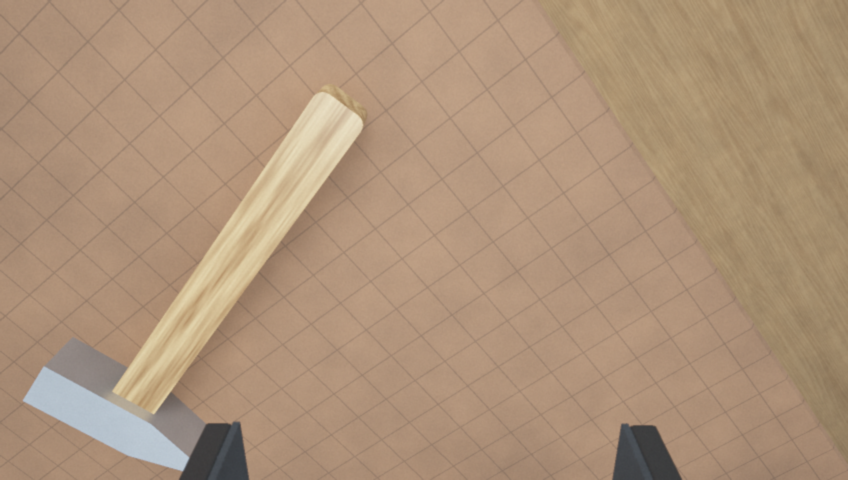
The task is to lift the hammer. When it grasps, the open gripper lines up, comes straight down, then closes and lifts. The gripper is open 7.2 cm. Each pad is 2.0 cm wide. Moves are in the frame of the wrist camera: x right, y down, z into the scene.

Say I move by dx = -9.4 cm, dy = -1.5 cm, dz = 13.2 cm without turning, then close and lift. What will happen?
The fingers miss it, and close on air.

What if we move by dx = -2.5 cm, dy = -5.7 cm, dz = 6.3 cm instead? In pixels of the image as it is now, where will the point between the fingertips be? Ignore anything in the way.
(343, 196)

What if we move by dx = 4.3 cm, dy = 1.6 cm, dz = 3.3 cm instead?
(601, 477)
